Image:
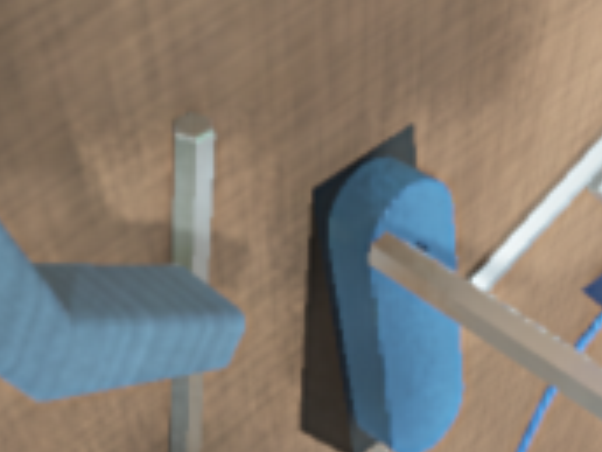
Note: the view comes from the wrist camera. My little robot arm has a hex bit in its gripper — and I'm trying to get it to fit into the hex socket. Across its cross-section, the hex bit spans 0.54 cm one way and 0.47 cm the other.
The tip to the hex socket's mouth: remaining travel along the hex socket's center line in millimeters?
11.8 mm
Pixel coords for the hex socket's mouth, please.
(415, 258)
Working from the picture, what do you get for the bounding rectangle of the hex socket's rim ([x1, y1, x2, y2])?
[401, 240, 428, 276]
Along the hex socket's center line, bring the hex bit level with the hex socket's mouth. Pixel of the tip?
(321, 213)
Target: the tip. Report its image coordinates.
(382, 248)
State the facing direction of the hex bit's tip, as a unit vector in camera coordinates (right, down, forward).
[-0.61, -0.54, 0.58]
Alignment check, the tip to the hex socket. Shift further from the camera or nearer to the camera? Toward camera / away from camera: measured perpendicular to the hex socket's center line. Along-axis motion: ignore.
further
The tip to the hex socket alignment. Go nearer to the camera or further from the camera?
further
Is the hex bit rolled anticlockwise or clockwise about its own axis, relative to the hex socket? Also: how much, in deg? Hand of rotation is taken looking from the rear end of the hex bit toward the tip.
Hard to tell from this view: probably between 3° anticlockwise and 41° anticlockwise. I'd look again from closer, or from another side.
